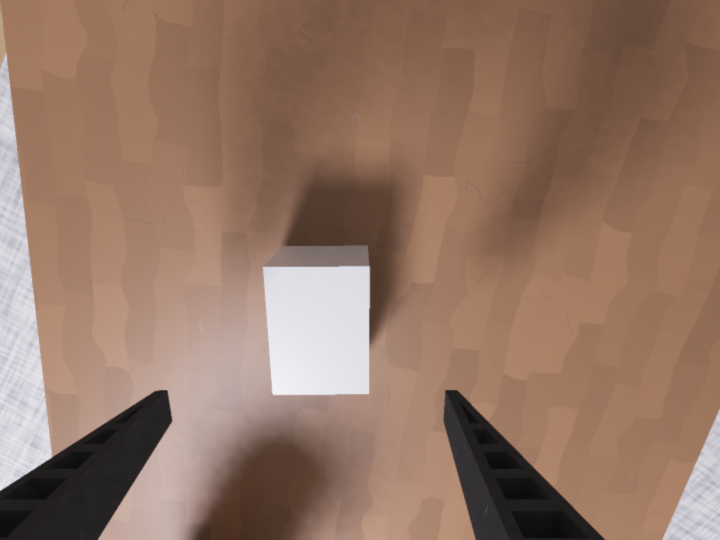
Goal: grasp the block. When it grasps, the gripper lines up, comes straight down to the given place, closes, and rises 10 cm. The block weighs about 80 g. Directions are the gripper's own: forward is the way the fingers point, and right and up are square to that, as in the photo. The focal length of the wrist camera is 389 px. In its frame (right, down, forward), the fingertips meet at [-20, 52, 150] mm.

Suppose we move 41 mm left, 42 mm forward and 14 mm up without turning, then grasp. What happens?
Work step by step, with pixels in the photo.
Open fingertips: [122, 327] and [342, 327]
Their height above the table: 11 mm
Way in: a finger hits the block at [350, 367].
Answer: A finger hits the block on the way in.
